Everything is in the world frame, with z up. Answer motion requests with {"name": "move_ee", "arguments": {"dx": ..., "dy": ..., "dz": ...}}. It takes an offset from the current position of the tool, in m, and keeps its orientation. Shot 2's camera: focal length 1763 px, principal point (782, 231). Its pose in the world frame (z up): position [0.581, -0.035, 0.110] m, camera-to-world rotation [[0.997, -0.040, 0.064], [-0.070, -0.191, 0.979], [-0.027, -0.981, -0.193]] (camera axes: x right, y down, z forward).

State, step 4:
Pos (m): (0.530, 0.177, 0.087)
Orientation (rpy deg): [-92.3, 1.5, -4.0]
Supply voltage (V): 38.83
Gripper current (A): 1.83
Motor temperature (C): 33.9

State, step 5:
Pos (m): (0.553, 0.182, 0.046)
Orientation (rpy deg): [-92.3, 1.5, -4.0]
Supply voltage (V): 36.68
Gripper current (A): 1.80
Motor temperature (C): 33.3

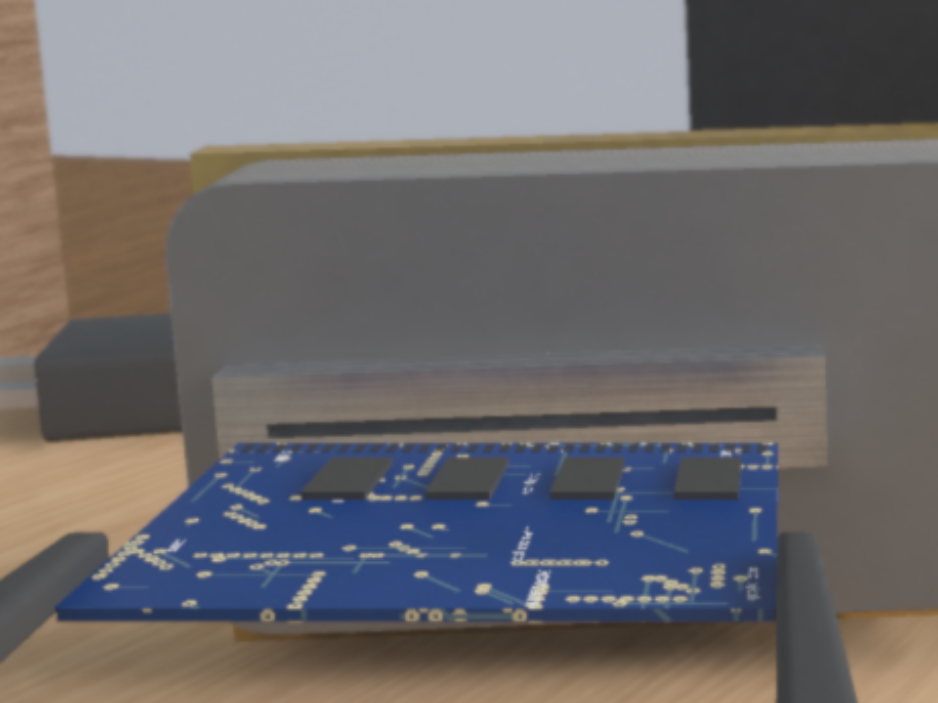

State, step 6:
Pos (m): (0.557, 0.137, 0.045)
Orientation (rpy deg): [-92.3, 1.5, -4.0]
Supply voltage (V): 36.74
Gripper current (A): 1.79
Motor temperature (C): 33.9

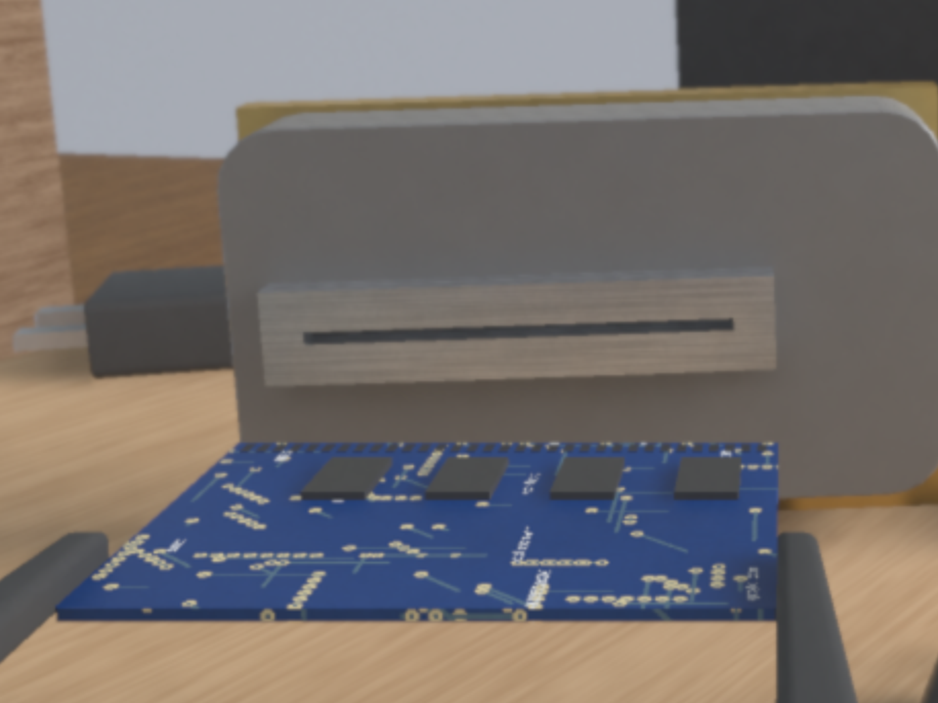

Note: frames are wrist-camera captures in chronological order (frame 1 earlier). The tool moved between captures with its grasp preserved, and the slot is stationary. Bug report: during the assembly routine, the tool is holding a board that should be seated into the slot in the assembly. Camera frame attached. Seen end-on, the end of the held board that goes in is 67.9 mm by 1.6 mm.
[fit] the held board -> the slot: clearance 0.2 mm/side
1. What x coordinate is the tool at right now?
0.557 m
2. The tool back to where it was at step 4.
{"name": "move_ee", "arguments": {"dx": -0.027, "dy": 0.040, "dz": 0.042}}
